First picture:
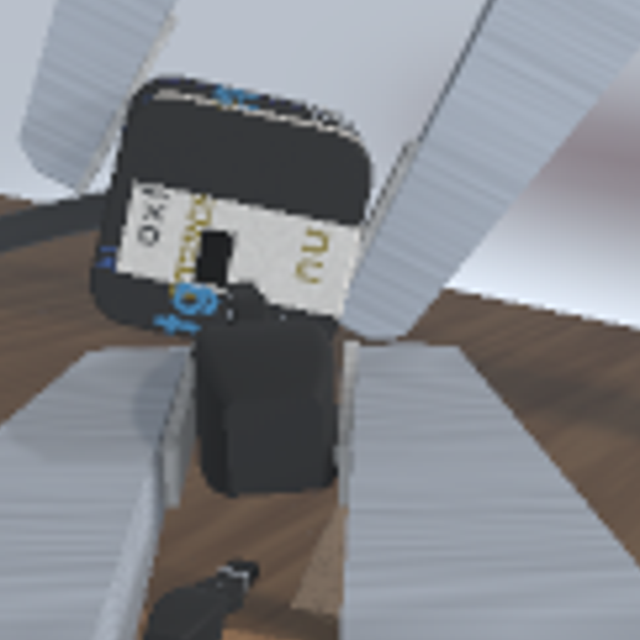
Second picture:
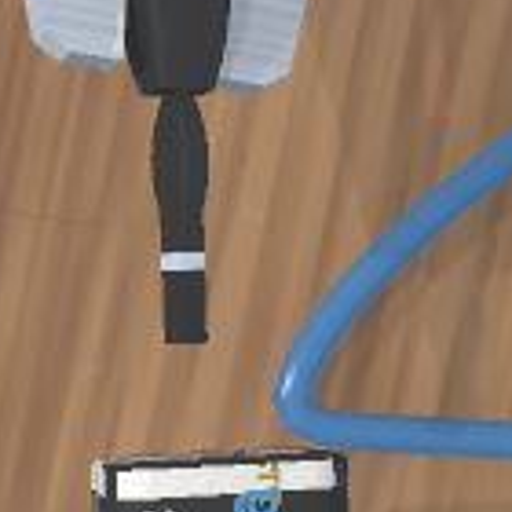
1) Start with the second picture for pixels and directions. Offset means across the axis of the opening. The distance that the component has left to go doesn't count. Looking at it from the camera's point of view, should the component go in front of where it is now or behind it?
front
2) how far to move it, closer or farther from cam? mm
closer, 0.9 mm
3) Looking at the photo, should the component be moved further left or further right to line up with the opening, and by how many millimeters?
Further right, 2.9 mm
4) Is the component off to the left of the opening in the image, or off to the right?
It's off to the left.
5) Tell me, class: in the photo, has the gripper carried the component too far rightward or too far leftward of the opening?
It has carried it too far leftward.
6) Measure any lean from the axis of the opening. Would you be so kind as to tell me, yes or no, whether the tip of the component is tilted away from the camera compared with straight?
Yes
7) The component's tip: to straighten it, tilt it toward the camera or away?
Toward, by 4°.
